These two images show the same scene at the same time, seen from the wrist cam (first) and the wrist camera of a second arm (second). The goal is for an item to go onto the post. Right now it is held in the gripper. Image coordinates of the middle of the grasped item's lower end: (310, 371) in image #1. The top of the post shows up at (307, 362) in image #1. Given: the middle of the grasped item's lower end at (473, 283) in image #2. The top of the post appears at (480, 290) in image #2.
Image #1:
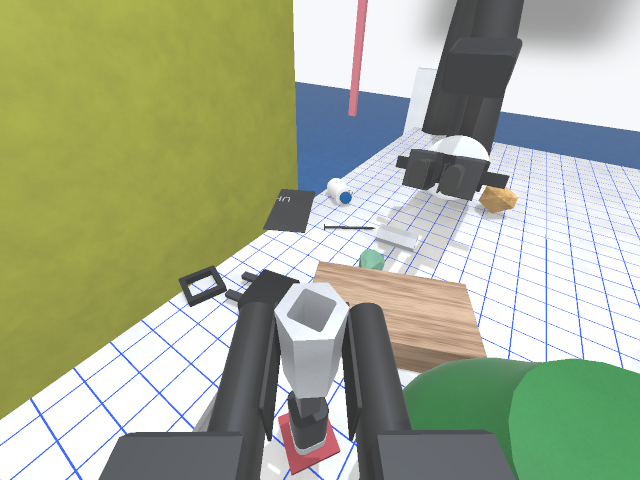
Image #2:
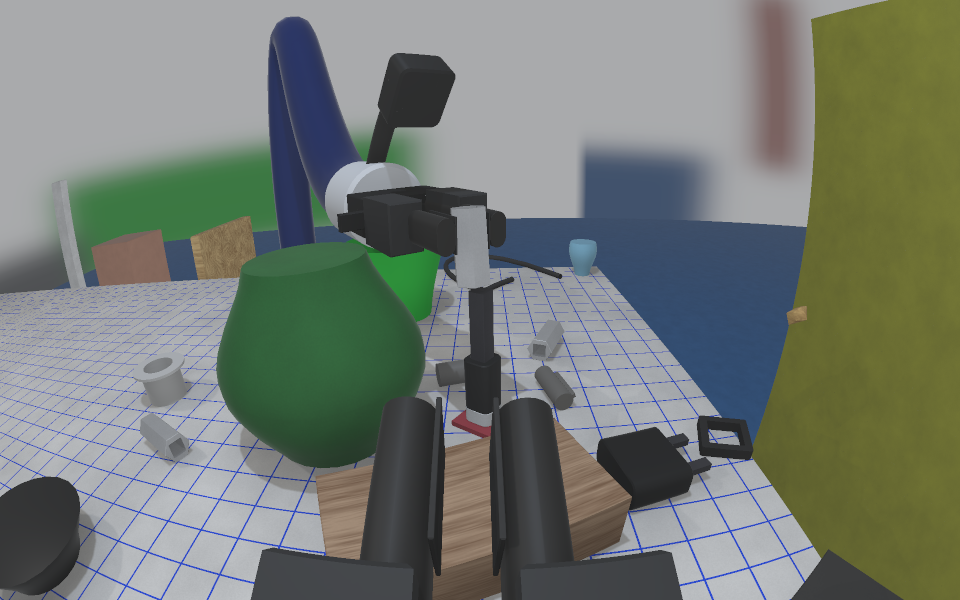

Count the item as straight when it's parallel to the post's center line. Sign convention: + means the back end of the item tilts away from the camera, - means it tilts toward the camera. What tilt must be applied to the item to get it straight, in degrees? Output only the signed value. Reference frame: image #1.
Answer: +4.1
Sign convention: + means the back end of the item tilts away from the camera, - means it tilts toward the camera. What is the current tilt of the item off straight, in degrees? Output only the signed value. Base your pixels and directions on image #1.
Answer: -4.1
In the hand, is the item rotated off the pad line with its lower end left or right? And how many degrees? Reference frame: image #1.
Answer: 0.3° left
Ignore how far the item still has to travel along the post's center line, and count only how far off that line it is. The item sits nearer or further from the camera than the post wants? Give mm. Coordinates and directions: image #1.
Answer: Nearer, 4.9 mm.
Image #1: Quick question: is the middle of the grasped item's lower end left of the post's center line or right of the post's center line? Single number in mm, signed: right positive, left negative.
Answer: 1.2
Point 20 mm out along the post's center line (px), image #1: (307, 331)
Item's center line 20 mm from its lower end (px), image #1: (311, 345)
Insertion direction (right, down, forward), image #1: [-0.03, 0.78, 0.62]
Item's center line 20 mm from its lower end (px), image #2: (470, 245)
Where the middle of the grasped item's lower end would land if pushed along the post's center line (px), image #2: (473, 288)
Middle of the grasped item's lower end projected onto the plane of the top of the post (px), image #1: (310, 375)
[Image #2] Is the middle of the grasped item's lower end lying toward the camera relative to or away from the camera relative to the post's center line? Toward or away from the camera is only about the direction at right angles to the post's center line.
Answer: Away
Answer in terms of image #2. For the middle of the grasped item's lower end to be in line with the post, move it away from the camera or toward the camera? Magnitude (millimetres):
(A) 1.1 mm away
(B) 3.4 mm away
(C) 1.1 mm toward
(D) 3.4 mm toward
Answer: D
